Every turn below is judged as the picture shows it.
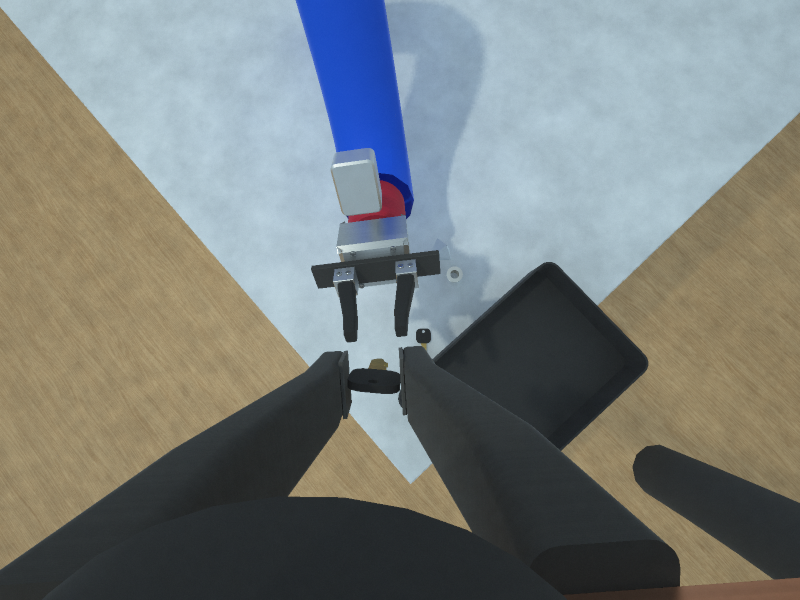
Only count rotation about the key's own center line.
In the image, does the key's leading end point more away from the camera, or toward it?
away
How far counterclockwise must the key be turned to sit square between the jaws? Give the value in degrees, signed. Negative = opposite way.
8
